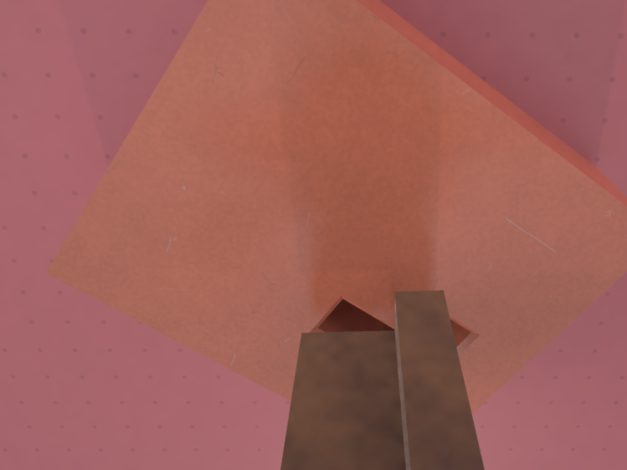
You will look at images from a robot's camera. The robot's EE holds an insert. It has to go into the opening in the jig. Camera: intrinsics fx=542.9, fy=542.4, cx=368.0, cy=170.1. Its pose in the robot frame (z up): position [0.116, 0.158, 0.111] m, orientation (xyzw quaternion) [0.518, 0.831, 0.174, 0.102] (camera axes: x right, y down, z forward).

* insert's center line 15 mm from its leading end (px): (373,421)
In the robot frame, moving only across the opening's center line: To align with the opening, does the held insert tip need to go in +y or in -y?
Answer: +y
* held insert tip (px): (372,349)
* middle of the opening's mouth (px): (382,347)
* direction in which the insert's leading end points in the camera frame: [-0.01, -0.39, 0.92]
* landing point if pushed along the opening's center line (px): (371,320)
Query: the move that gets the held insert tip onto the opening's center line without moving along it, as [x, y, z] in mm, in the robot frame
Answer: [4.7, 4.6, 0.0]
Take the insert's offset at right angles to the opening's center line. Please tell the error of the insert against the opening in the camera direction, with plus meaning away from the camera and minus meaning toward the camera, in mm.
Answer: -6 mm
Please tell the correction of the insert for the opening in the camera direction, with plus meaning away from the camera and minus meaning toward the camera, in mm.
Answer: +6 mm
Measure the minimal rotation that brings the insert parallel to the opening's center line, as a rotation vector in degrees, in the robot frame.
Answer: [0, 0, 0]
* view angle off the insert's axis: 41 degrees
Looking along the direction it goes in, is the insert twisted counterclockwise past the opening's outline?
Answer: Yes.
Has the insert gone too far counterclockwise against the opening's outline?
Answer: Yes
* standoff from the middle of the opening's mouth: 8 mm
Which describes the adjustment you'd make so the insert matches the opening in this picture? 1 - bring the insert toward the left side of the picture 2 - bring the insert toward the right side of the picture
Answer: 2
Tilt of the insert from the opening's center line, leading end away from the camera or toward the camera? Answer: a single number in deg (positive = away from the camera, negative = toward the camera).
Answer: 0
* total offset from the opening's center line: 7 mm
